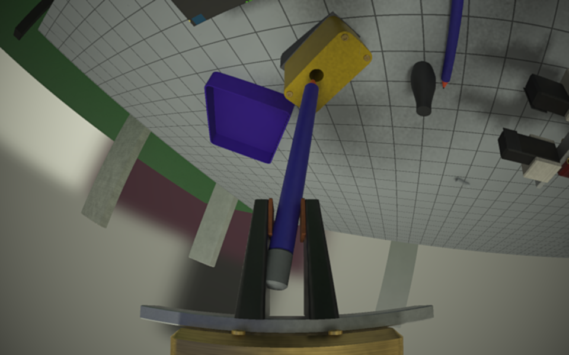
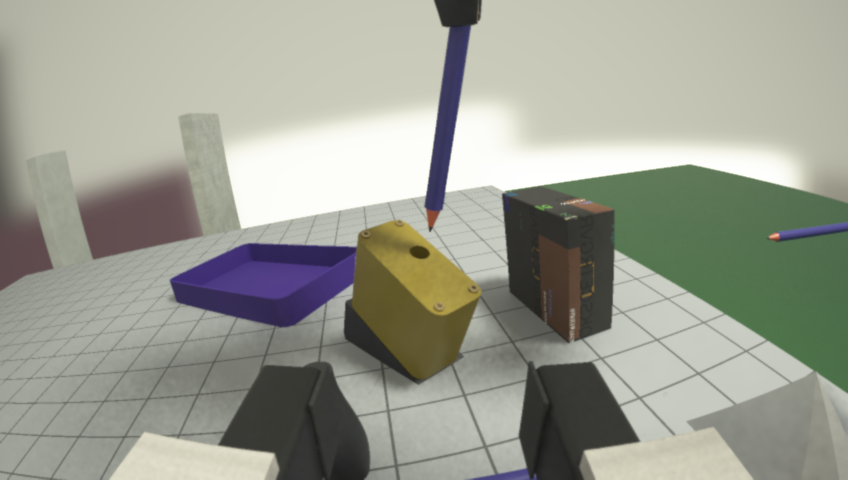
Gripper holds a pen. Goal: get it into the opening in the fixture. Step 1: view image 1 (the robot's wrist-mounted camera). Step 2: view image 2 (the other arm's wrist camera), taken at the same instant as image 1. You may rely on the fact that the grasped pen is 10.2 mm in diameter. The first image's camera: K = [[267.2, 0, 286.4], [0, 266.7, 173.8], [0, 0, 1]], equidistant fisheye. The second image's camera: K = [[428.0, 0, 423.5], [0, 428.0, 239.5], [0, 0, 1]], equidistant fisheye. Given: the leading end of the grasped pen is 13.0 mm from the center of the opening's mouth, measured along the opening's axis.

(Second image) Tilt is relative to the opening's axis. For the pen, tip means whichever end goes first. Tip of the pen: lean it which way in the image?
Left
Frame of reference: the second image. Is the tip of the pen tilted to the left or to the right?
The tip is tilted to the right.
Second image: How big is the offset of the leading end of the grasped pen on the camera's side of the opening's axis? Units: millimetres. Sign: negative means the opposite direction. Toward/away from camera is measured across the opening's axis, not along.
-4
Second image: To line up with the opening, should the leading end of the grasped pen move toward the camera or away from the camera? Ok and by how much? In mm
4 mm toward
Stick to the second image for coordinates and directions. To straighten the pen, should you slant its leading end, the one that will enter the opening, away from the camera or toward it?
away
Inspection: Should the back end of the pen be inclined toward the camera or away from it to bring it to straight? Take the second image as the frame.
The back end should be inclined 9.7° toward the camera.
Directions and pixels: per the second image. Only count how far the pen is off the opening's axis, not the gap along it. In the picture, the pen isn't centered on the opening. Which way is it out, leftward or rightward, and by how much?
Rightward, 3 mm
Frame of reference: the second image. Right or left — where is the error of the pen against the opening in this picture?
Right
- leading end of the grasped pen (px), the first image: (313, 79)
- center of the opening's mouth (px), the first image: (316, 75)
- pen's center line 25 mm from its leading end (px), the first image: (310, 96)
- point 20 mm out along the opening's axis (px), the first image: (319, 86)
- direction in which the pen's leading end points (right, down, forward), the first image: [0.16, -0.76, 0.63]
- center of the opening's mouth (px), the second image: (419, 252)
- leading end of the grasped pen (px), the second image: (429, 231)
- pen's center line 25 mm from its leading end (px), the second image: (436, 189)
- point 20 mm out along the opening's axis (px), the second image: (425, 223)
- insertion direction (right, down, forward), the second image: [-0.17, 0.78, 0.61]
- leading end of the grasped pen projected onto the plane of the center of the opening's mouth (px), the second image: (425, 249)
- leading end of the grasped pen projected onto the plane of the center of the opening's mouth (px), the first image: (312, 72)
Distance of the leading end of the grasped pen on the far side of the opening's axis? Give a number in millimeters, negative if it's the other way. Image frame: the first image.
-4
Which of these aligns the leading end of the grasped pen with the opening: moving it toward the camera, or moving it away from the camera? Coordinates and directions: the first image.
away
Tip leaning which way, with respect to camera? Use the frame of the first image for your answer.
Toward the camera.
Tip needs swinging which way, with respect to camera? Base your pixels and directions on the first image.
Away from the camera.
